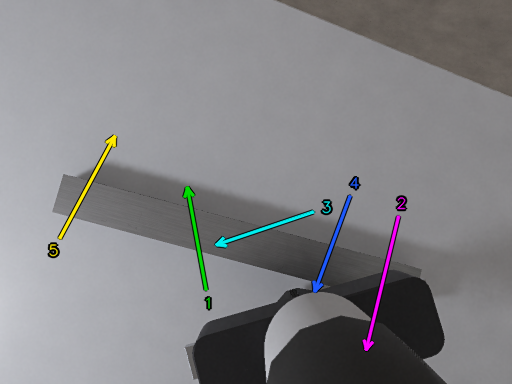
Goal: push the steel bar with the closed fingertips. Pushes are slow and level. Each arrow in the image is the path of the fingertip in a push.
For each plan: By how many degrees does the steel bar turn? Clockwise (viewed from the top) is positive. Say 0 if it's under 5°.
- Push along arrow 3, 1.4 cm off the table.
0
